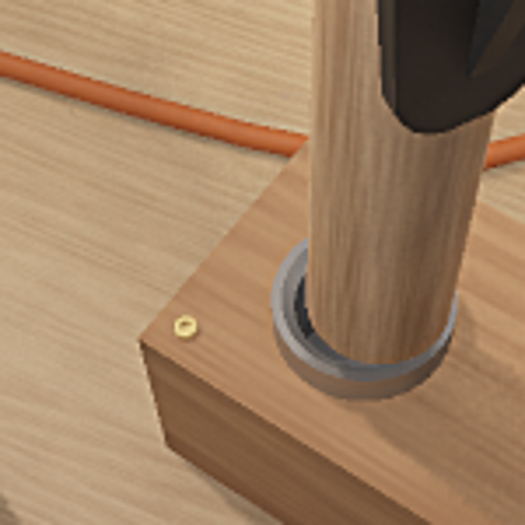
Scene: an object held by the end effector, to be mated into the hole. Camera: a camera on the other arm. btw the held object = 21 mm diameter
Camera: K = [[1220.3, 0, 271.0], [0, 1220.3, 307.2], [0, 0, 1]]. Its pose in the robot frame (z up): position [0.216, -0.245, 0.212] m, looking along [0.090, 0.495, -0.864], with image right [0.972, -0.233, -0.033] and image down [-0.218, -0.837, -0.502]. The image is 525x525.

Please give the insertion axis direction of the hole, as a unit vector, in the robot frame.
[0.00, 0.00, -1.00]
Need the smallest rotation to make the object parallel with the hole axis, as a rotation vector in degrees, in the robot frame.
[0, -1, 0]
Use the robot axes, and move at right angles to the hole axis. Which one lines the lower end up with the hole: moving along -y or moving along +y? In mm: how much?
+y, 5.8 mm
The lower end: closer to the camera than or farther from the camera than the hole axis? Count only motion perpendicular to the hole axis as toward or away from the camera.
Closer
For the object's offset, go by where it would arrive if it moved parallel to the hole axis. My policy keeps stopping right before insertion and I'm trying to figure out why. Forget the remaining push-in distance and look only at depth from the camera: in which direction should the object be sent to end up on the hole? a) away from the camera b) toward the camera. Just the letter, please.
a
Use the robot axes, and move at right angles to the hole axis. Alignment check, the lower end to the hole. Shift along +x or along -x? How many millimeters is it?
-x, 0.3 mm
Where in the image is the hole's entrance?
(364, 298)
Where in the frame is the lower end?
(378, 300)
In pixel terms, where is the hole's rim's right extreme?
(434, 303)
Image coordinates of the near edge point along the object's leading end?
(374, 364)
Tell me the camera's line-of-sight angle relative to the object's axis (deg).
31°
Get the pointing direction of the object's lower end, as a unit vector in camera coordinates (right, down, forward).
[0.01, 0.50, 0.86]
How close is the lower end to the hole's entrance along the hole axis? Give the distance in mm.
8.7 mm
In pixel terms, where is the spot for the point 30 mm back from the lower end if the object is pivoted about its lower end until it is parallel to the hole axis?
(389, 177)
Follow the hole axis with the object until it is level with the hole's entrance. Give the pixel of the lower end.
(376, 329)
